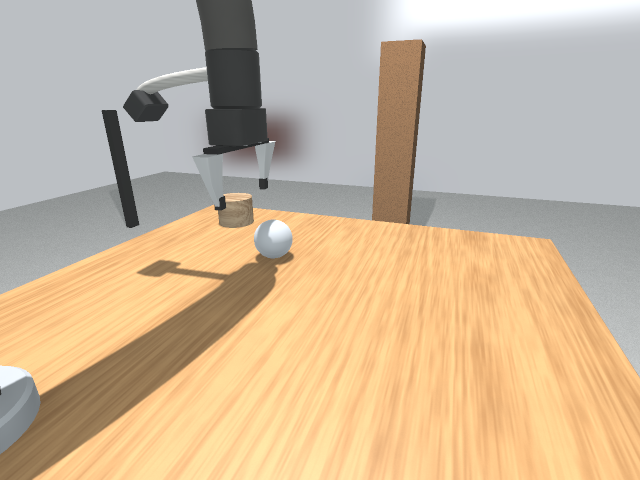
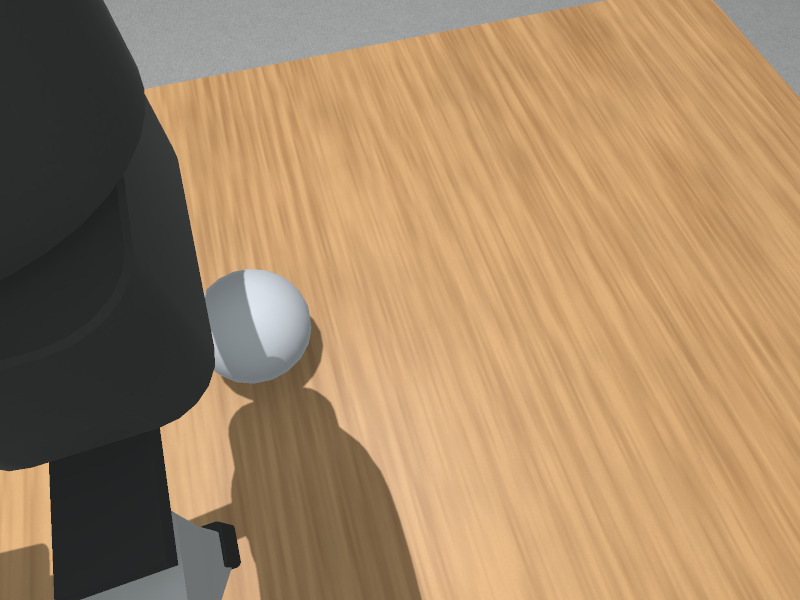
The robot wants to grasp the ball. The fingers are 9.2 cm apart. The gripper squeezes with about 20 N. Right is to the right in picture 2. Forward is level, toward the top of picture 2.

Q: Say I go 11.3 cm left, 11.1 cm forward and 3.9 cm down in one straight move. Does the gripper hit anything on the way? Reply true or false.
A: false
